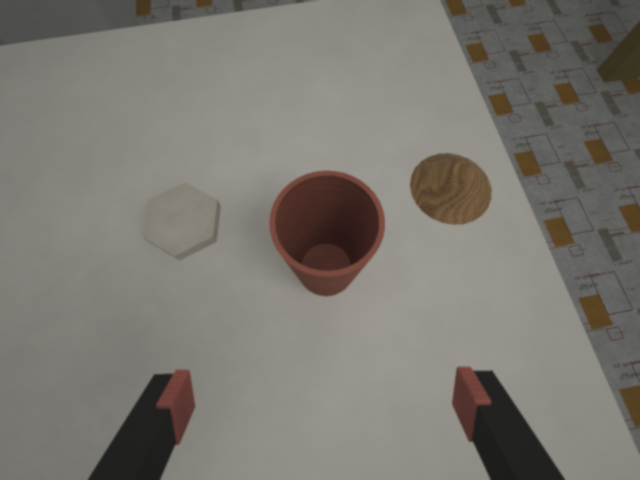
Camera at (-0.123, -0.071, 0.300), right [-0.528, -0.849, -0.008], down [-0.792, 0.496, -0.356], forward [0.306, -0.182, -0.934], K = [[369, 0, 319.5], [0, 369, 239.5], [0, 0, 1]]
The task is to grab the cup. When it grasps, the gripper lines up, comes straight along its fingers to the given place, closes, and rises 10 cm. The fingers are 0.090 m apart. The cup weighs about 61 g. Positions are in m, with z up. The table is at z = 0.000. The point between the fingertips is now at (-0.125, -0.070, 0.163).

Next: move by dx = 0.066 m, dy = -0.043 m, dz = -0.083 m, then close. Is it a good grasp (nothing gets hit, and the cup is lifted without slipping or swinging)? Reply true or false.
true

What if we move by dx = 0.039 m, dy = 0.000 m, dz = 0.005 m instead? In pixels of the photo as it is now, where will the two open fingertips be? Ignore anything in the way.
(144, 290) and (389, 287)

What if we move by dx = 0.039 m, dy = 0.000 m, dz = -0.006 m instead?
(156, 297) and (384, 294)

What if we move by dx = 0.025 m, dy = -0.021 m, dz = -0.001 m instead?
(217, 295) and (454, 292)

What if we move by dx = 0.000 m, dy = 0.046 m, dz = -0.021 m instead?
(100, 456) and (339, 454)
